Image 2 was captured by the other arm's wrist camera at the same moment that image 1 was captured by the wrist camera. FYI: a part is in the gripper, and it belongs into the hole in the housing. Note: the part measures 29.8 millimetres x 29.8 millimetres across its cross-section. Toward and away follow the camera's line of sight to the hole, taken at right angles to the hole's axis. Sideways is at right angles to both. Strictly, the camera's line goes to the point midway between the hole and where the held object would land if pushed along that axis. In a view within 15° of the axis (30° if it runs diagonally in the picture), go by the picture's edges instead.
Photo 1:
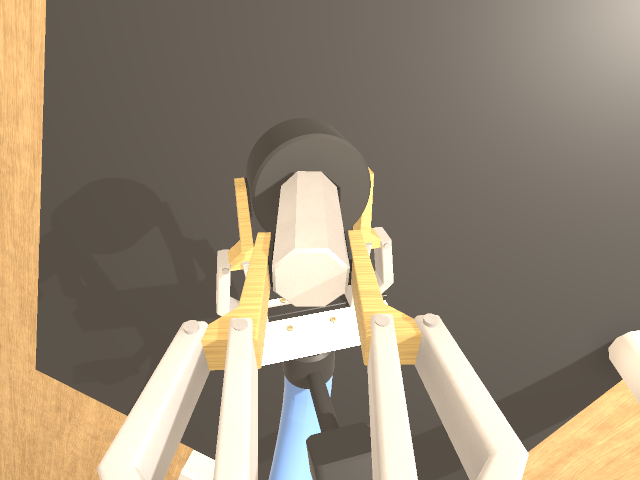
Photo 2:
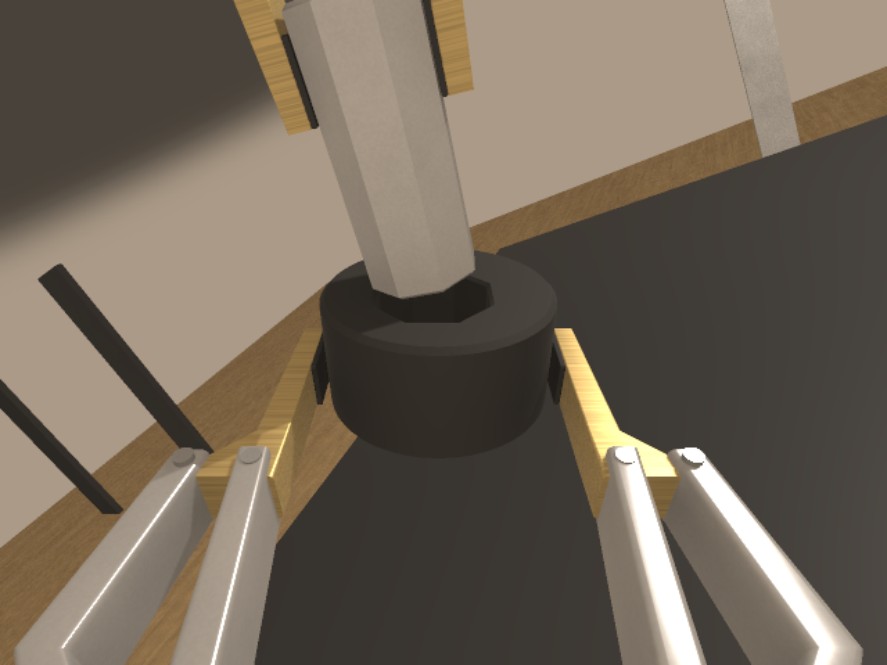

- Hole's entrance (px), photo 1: (311, 202)
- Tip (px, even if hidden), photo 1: (308, 195)
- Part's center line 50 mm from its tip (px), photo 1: (310, 249)
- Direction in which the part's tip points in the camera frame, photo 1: [-0.03, -0.58, 0.82]
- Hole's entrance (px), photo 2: (432, 293)
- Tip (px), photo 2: (425, 273)
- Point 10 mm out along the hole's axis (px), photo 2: (432, 261)
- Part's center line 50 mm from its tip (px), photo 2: (377, 90)
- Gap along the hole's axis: 4 mm
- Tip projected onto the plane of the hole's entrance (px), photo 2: (425, 284)
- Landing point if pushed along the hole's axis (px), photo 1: (307, 193)
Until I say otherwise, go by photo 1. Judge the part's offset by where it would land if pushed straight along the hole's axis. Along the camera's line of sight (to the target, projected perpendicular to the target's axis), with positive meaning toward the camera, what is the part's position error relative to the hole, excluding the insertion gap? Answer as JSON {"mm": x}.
{"mm": 7}
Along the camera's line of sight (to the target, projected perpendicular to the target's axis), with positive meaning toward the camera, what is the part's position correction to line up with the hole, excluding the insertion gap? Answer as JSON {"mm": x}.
{"mm": -7}
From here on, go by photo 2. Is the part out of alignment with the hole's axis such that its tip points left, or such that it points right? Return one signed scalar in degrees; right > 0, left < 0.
+13
